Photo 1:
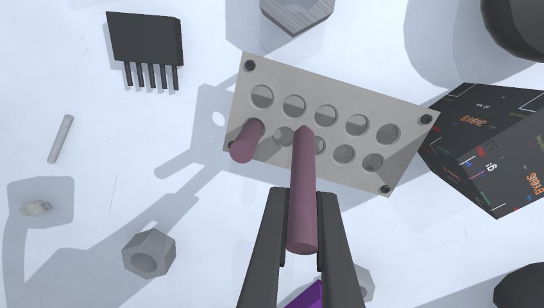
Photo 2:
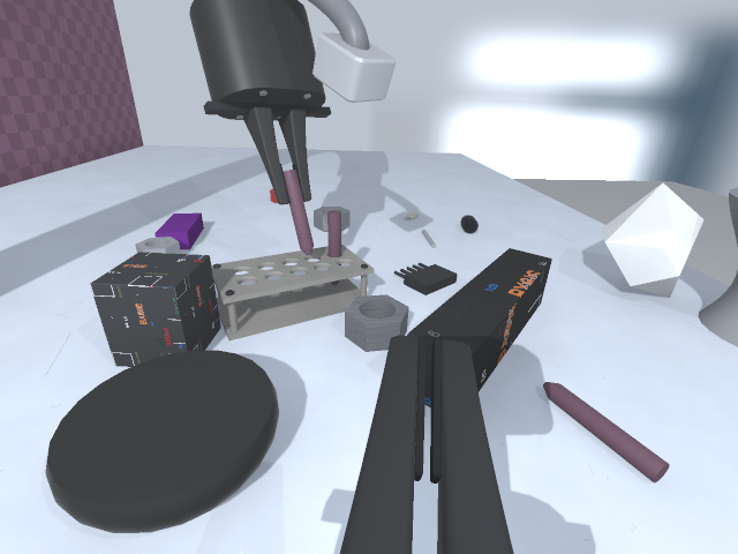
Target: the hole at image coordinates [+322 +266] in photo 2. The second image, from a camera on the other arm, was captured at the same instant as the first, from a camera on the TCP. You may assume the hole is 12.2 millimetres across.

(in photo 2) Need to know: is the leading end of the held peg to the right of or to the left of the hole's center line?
Left

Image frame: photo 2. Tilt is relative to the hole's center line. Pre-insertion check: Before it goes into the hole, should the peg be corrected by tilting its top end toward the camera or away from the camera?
Its top end should be tilted 21° toward the camera.

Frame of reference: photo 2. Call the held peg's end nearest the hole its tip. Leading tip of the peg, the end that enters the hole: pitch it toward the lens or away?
Away

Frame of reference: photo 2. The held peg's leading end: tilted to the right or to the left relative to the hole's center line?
Right

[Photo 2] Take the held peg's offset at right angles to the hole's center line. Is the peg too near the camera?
No

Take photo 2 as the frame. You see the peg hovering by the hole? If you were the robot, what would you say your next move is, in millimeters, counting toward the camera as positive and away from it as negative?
+3.9 mm

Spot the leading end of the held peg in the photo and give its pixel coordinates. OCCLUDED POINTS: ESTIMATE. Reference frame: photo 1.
(303, 127)

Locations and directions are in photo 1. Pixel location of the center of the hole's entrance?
(293, 107)

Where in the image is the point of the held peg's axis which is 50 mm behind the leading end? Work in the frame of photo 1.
(302, 212)

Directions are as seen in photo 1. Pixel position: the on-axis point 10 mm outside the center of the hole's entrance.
(294, 111)

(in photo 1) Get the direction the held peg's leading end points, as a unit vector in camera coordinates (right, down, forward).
[0.11, -0.73, 0.68]

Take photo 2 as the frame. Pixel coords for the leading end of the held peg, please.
(309, 255)

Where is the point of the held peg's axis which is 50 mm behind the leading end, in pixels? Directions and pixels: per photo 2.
(293, 189)

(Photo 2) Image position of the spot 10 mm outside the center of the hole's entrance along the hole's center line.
(322, 254)

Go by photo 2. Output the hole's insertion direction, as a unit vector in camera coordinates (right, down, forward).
[-0.04, 0.90, 0.43]

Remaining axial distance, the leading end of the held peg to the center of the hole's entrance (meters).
0.0080 m

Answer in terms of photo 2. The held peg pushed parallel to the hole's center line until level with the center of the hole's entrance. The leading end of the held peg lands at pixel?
(309, 264)

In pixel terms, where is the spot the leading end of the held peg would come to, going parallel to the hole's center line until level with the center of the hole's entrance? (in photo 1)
(302, 123)
